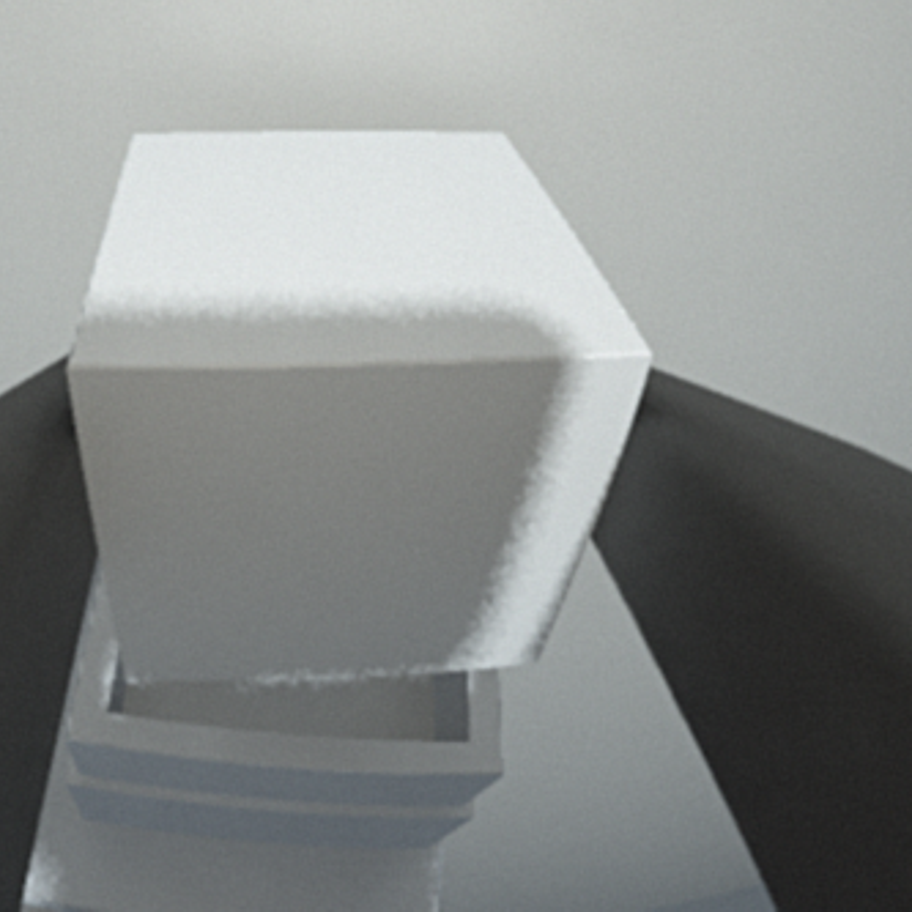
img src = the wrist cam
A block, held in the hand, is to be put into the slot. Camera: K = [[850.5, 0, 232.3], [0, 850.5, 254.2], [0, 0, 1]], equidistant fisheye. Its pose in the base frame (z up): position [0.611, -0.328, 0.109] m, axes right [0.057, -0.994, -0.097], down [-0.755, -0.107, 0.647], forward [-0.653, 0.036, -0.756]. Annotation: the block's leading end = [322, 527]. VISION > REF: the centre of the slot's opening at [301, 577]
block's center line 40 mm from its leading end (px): [338, 289]
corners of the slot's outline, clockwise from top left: [160, 429], [453, 458], [470, 742], [106, 712]
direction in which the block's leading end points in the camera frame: [0.02, 0.87, 0.50]
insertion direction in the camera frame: [-0.06, 0.75, 0.65]
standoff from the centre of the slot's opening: 1.81 cm
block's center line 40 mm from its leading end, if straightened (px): [373, 333]
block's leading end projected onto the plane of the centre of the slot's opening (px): [306, 584]
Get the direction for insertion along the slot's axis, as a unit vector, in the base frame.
[-1.00, 0.00, 0.00]
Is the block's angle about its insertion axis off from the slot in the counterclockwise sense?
Yes.
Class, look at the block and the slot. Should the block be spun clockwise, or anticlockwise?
clockwise
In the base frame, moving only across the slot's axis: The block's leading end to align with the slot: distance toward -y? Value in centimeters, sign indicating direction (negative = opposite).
-0.08
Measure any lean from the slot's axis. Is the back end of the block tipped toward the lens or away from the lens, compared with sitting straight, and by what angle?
Away from the lens, 9.2°
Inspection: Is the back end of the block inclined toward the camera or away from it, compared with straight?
The back end is inclined 9.2° away from the camera.
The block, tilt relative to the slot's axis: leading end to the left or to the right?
right
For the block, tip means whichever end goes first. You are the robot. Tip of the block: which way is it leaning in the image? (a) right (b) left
a
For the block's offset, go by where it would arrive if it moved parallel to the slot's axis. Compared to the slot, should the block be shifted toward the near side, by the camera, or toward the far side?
Toward the far side, 1.1 mm.
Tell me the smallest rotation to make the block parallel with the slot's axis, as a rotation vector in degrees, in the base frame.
[0, -10, -5]
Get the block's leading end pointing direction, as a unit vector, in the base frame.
[-0.98, -0.09, 0.18]
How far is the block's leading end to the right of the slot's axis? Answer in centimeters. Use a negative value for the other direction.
0.10
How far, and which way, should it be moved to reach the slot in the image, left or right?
1.0 mm left
